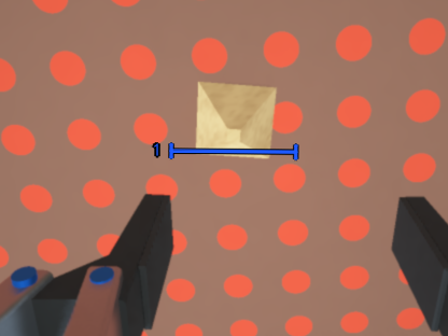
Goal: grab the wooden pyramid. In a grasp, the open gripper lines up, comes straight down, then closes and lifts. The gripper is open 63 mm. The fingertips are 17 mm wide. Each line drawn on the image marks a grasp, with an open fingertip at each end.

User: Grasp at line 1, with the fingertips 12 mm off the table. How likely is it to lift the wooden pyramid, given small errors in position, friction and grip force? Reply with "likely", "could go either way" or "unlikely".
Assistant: unlikely
